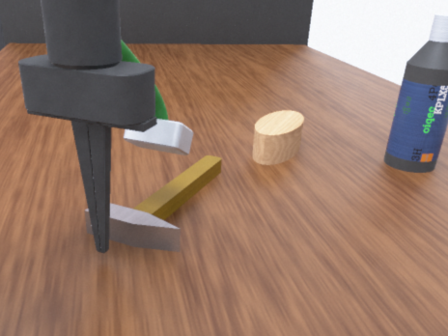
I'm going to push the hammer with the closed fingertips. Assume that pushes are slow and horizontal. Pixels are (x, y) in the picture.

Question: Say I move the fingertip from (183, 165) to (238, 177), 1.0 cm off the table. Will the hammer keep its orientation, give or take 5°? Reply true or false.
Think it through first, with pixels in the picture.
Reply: In the picture, it goes mostly right.
The center of mass is at (133, 221).
The push's line passes above the center of mass.
Pushing right, above the center of mass, turns it clockwise.
Answer: false
